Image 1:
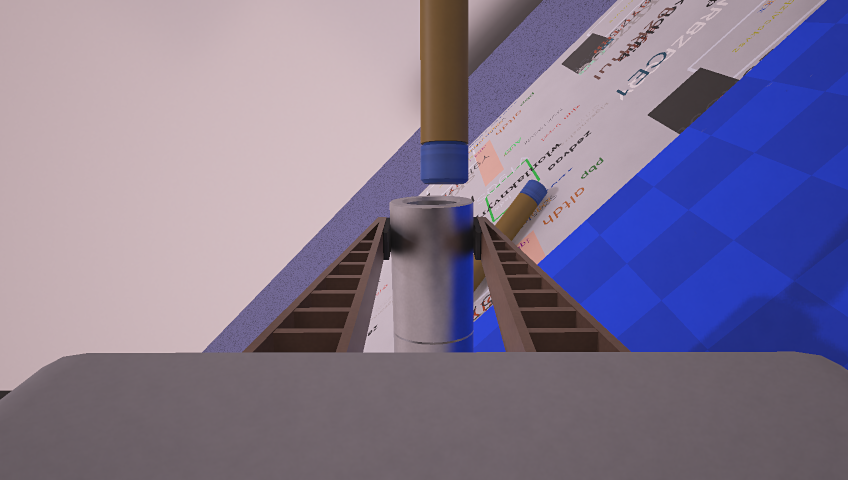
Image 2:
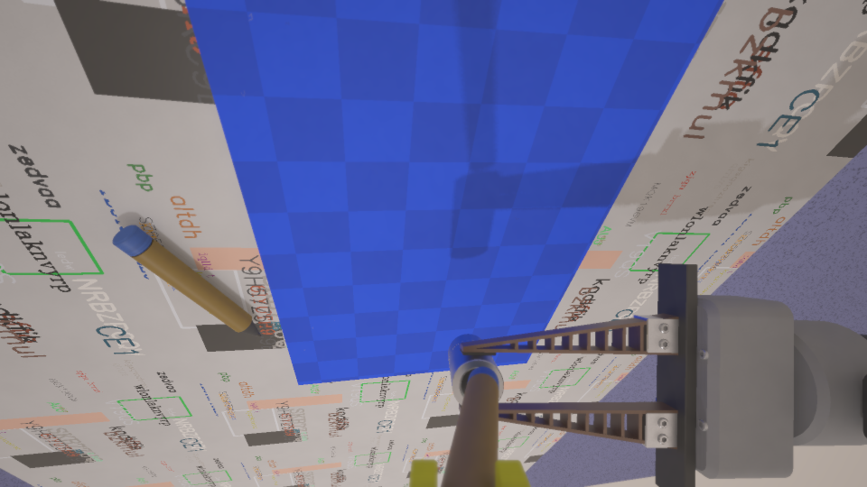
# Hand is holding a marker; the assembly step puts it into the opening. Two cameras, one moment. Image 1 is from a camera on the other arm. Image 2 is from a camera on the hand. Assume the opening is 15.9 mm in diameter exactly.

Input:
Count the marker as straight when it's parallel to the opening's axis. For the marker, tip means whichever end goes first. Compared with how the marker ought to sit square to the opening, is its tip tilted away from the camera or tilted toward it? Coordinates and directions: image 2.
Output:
Away from the camera
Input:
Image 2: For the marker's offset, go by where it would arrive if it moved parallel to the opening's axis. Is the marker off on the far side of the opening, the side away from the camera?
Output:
No
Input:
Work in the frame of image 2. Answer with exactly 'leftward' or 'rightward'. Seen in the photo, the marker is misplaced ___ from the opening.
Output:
rightward
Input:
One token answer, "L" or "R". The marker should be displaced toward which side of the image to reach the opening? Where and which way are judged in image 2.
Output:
L
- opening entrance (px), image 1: (431, 200)
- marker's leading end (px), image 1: (444, 183)
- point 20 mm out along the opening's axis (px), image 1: (430, 131)
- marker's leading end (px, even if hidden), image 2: (483, 381)
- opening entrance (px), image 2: (478, 385)
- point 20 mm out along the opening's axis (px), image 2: (483, 402)
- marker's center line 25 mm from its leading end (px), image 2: (480, 401)
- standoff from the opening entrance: 5.2 mm
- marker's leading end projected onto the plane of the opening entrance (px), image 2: (482, 377)
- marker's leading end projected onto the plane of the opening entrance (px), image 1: (444, 201)
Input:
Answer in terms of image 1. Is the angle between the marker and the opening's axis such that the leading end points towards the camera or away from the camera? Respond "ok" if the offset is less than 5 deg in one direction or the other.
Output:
towards
